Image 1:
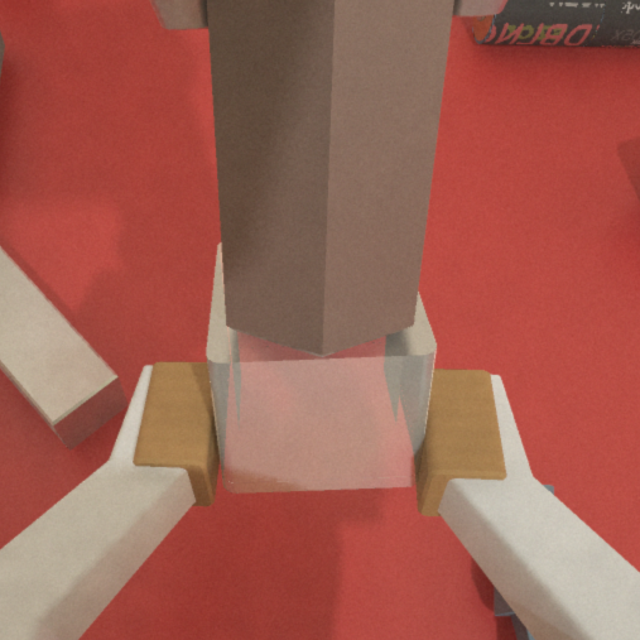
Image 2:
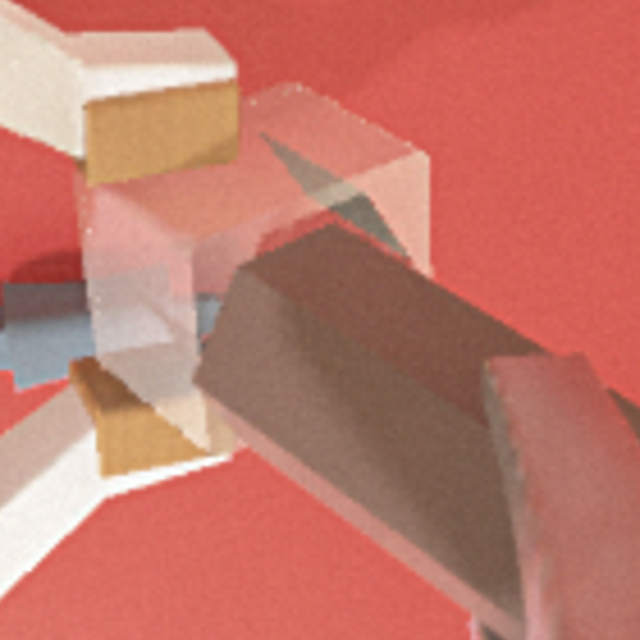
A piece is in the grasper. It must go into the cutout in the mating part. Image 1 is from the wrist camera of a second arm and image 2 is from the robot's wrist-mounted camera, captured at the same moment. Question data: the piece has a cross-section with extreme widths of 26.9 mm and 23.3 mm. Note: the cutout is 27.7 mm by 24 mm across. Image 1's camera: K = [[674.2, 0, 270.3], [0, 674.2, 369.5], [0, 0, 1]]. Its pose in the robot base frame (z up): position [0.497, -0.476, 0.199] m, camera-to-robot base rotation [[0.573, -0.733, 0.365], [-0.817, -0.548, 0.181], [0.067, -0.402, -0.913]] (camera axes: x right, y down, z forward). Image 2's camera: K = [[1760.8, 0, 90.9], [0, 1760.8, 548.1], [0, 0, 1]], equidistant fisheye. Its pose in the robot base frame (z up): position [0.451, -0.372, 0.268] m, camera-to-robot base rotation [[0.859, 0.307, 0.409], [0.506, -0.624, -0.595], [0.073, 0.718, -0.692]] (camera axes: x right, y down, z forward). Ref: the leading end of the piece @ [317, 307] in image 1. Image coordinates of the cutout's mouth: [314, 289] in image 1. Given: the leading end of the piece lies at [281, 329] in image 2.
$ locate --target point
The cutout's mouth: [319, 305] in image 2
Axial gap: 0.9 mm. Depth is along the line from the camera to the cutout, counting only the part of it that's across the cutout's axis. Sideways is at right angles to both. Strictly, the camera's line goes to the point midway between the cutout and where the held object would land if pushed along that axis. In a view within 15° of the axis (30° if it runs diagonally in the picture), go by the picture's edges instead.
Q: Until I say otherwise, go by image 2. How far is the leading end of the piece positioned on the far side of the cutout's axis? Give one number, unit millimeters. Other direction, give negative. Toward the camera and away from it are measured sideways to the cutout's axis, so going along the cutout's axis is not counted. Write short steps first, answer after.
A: Image 2: tip at [281, 329], cutout at [319, 305]
Image 1: tip at [317, 307], cutout at [314, 289]
Let g be the gap along the axis, d the offset away from image 2's camera, and s the offset downward in image 2
s ≈ 4.6 mm
In image 2 it looks -2.0 mm out along the axis: 0.74 g + 0.68 d - 0.01 s = -2.0
In image 1 it looks 0.4 mm across the axis (right is positive): 0.71 d + 0.7 s = 0.4
Solving: g = 1.0 mm, d = -4.0 mm
Final answer: -4.0

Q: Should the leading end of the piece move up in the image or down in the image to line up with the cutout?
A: Up

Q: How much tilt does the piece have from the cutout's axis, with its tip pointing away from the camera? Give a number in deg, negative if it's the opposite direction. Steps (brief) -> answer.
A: Tip at [281, 329]
30 mm back along its center line: [475, 459]
If it were straight, that would be at [461, 460]
The difference has a component of 11.5 px away from the camera
At about 5.9 px/mm, that's 11.5 / 5.9 = 1.9 mm
Its rear end leans asin(1.9 / 30) = 4° that way, so its tip points towards the camera
Final answer: -4

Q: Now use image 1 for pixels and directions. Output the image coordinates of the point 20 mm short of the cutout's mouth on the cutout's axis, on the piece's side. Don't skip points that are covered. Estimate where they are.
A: [313, 150]

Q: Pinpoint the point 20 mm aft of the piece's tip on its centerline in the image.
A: [321, 157]

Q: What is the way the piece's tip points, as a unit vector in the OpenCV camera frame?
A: [0.01, 0.82, 0.57]

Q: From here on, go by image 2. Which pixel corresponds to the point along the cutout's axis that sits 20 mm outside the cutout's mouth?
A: [436, 386]

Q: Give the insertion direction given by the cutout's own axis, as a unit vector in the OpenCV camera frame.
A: [-0.52, -0.51, 0.69]

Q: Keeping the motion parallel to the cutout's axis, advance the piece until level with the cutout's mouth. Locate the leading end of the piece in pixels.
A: [276, 326]

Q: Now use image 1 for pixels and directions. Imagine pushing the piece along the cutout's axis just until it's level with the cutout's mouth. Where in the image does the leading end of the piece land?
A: [317, 313]

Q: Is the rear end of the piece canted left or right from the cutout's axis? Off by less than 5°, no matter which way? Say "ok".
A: ok

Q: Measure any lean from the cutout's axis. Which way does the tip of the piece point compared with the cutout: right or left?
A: Left

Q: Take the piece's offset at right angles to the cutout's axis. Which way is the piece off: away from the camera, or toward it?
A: toward

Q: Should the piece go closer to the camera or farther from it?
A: Farther
